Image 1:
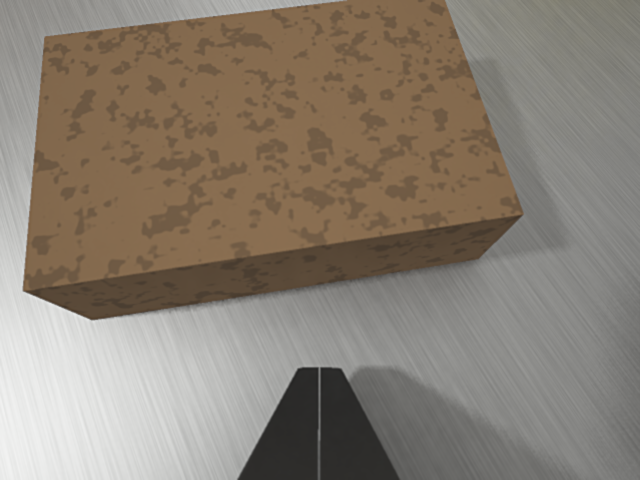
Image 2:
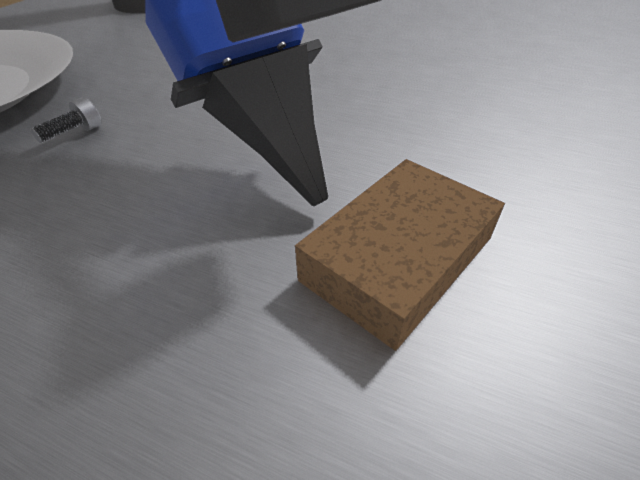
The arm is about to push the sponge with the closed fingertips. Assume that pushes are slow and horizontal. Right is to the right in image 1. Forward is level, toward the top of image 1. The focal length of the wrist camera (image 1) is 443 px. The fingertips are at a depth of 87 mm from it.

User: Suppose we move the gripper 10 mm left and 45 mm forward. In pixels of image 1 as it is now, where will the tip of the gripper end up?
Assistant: [277, 178]

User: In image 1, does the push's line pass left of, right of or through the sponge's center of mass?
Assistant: Through it

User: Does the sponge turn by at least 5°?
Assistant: No
